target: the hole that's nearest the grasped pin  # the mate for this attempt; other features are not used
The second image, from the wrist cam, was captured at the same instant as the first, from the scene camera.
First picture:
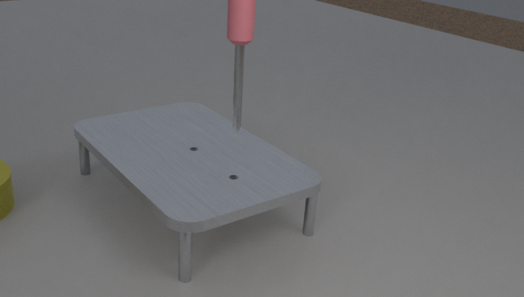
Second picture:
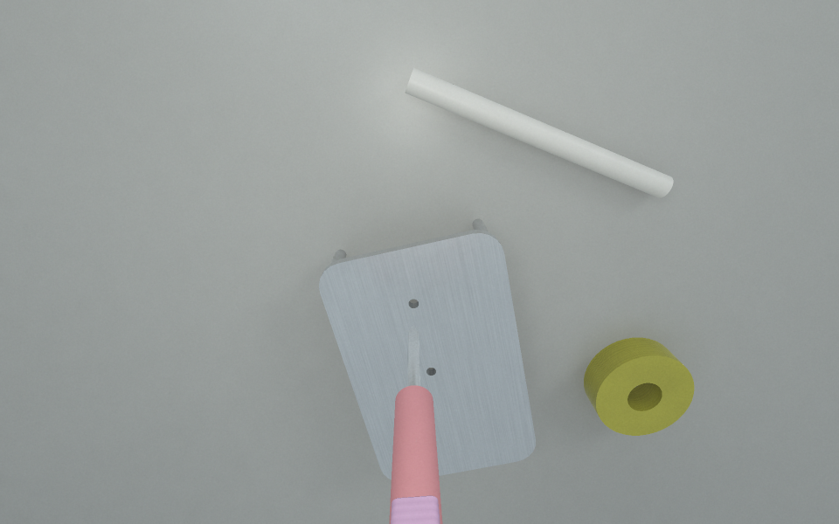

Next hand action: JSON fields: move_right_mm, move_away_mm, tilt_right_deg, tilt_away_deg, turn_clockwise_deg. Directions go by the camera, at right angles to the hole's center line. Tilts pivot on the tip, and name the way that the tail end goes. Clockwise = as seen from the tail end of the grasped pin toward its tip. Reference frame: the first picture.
{"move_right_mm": -0.2, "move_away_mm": 0.0, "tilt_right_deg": 0, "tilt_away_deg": 0, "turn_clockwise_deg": 0}
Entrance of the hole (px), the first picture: [233, 177]
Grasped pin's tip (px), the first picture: [235, 137]
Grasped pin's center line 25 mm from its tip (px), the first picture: [238, 79]
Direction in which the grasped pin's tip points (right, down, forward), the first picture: [-0.06, 0.91, 0.41]
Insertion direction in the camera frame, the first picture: [-0.06, 0.92, 0.40]
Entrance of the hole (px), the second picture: [413, 303]
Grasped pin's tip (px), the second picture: [413, 326]
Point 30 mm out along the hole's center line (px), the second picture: [413, 343]
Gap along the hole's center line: 0.018 m
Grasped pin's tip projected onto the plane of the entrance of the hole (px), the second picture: [413, 303]
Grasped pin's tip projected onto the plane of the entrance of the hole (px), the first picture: [234, 177]
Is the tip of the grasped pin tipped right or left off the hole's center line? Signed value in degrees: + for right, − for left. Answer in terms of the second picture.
0
